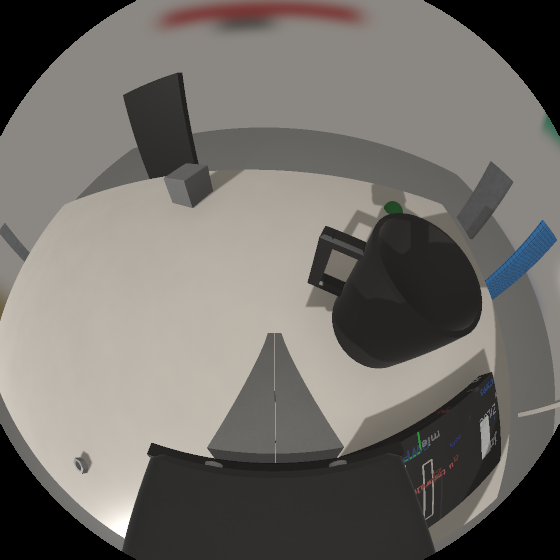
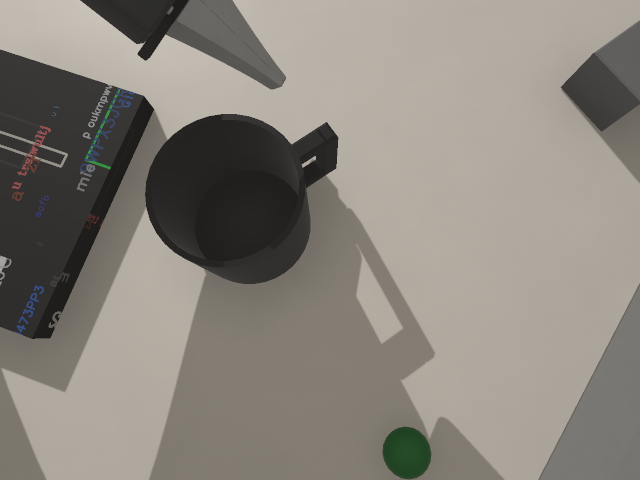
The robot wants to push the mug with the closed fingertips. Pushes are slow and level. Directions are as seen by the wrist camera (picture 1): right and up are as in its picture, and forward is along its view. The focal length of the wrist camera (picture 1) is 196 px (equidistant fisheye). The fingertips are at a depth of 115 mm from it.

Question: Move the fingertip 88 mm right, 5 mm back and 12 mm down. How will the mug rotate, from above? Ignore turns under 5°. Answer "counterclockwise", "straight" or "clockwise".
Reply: counterclockwise

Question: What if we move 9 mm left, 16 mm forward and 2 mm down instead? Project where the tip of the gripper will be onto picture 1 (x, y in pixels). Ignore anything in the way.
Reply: [262, 337]

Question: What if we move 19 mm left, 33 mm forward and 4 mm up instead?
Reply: [251, 322]

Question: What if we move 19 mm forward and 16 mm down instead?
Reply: [275, 354]

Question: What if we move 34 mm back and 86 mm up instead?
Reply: [272, 175]

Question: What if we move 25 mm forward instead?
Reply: [275, 331]
